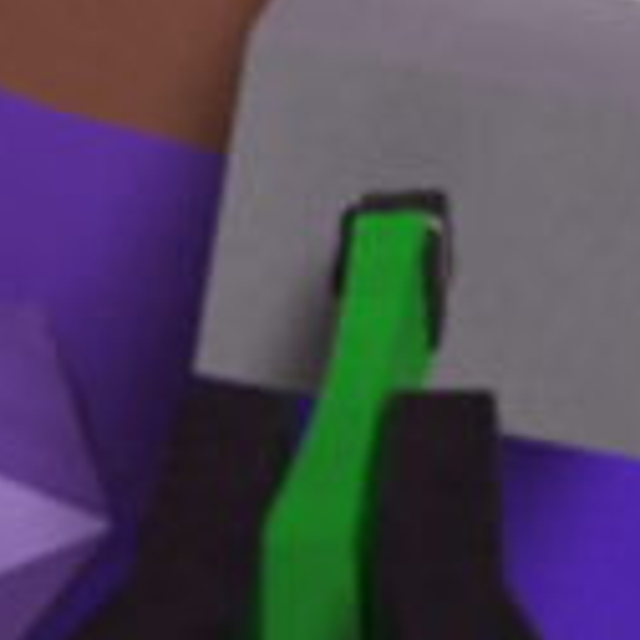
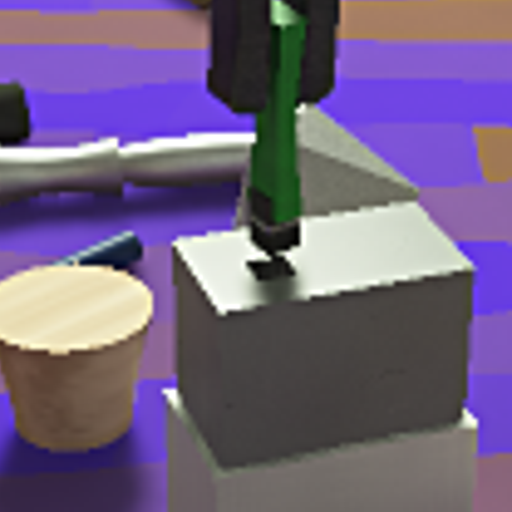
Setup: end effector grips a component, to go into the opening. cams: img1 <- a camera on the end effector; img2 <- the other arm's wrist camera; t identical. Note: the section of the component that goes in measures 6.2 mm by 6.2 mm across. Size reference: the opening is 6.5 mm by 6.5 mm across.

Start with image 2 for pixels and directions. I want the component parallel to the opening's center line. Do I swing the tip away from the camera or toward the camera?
toward
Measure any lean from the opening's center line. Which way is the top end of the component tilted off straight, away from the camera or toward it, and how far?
Toward the camera, 4.0 degrees
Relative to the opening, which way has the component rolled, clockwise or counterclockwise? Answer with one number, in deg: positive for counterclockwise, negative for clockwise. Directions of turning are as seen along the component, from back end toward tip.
14.1
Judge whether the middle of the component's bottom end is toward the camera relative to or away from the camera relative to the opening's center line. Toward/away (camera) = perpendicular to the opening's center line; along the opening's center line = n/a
away
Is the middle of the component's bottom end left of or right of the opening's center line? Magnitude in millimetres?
0.5 mm right
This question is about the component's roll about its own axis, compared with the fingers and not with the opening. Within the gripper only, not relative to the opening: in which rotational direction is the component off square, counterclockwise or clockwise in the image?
Counterclockwise
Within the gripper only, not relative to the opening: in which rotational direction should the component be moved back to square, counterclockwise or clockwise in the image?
Clockwise
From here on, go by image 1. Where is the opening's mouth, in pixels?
[380, 259]
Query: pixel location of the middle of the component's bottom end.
[407, 232]
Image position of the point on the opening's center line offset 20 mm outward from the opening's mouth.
[347, 402]
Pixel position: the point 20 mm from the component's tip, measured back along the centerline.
[369, 395]
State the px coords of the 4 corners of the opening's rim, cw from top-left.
[342, 205], [432, 222], [418, 313], [328, 296]
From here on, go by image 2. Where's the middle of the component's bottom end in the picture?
[274, 243]
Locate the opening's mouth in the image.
[271, 268]
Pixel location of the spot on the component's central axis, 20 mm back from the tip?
[275, 132]
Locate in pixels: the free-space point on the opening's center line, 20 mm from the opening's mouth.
[271, 152]
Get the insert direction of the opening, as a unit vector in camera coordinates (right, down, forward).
[-0.03, 0.86, 0.51]
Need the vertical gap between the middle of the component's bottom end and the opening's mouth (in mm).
2.4
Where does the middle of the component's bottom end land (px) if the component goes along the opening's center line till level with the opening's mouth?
[274, 257]
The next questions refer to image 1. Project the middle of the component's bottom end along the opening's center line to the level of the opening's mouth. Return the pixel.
[410, 218]
